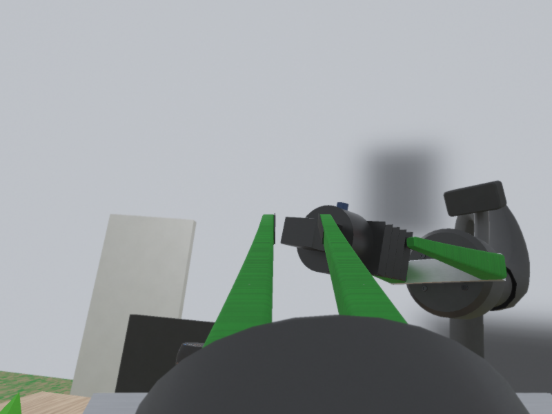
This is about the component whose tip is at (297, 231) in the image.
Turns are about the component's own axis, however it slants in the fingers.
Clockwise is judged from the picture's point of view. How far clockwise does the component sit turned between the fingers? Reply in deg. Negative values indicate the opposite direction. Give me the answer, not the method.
12.2
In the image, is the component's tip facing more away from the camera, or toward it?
toward
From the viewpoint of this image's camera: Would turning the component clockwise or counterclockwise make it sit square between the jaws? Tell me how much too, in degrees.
12.2° counterclockwise
